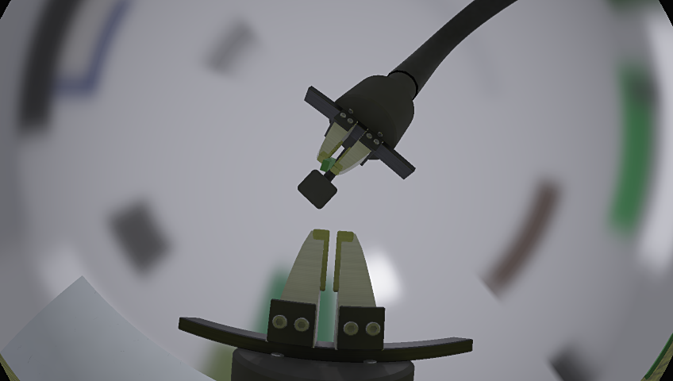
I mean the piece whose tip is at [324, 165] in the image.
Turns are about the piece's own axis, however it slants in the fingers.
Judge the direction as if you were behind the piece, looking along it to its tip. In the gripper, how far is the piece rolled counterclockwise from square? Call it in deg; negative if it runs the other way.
-18.3
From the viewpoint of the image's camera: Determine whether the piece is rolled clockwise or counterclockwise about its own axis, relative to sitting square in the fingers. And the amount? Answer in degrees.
Counterclockwise, 18.3 deg
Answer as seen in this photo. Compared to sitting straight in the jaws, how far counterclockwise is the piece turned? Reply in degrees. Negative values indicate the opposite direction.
18.3
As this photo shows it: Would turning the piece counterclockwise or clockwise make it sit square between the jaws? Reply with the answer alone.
Clockwise
